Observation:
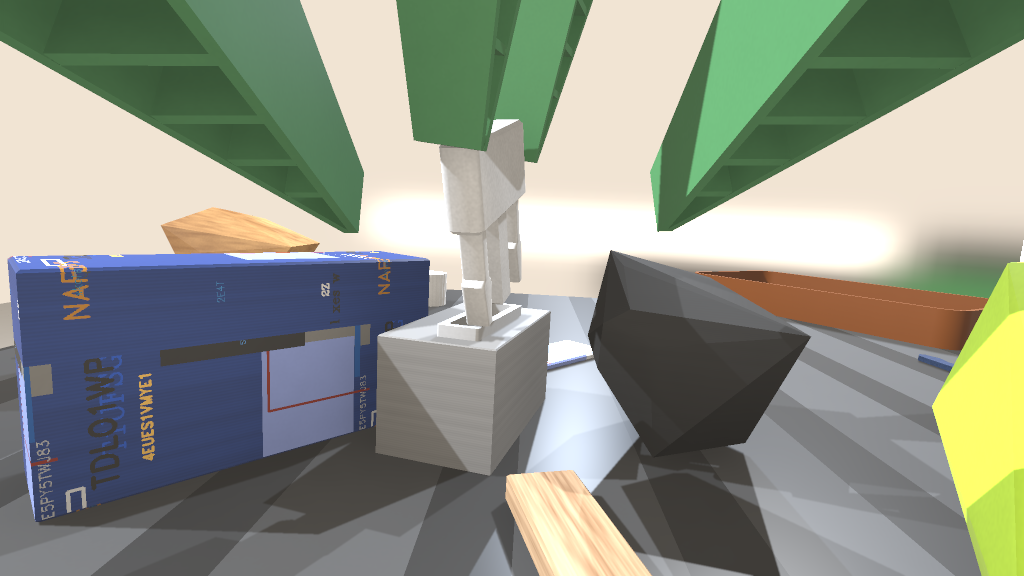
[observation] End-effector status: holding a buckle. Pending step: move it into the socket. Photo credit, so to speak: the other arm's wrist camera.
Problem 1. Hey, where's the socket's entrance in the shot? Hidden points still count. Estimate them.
(484, 313)
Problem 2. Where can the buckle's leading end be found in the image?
(496, 299)
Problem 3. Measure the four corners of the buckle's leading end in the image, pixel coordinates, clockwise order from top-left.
(503, 276), (522, 278), (488, 326), (466, 324)
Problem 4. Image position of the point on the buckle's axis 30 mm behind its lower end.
(489, 191)
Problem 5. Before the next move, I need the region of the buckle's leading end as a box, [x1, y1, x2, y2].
[466, 276, 522, 326]
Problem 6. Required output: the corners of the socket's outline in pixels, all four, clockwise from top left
(448, 323), (492, 303), (513, 305), (473, 326)
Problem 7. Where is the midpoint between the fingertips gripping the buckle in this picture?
(484, 153)
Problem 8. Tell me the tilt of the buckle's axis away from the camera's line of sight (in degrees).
64°
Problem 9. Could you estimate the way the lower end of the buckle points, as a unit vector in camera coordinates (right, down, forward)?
[0.05, 0.91, 0.42]
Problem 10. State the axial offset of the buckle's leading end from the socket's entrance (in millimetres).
4.8 mm
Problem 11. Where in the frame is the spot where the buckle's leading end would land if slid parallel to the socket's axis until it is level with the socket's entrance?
(495, 316)
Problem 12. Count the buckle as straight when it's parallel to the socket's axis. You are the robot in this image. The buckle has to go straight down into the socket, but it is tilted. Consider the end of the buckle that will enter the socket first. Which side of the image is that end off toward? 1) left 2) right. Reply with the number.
2
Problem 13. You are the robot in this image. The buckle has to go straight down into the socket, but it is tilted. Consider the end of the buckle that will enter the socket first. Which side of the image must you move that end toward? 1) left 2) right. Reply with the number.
1
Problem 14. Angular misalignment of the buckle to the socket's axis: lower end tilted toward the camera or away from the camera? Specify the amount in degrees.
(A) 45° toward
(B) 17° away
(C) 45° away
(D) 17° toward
B
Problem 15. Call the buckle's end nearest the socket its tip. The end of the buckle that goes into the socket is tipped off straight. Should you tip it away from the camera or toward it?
toward
